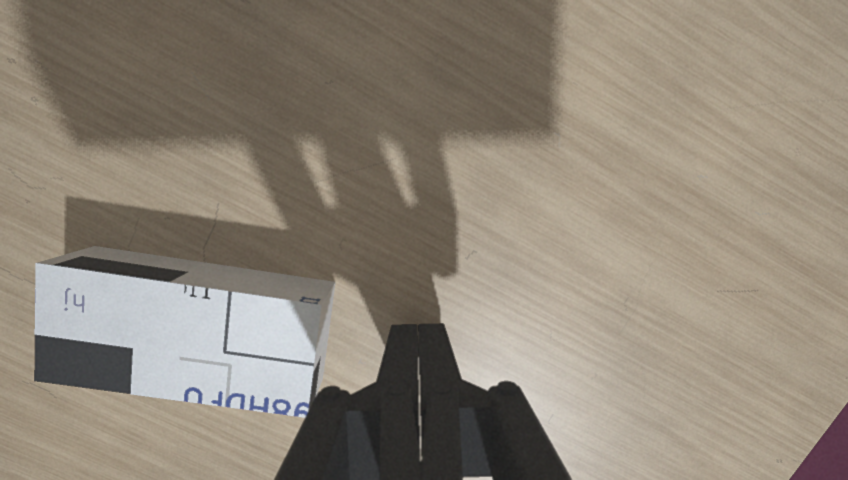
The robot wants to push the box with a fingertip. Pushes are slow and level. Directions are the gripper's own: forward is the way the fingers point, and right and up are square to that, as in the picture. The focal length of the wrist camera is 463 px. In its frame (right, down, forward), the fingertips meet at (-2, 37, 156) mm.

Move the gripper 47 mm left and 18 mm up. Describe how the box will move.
It slides, and turns counterclockwise by about 15° (seen from above).

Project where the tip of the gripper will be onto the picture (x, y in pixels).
(275, 301)

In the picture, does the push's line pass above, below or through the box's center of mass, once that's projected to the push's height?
Above it

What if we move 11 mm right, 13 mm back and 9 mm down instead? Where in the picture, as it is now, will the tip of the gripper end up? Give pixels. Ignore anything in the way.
(454, 390)

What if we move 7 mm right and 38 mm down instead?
(441, 450)
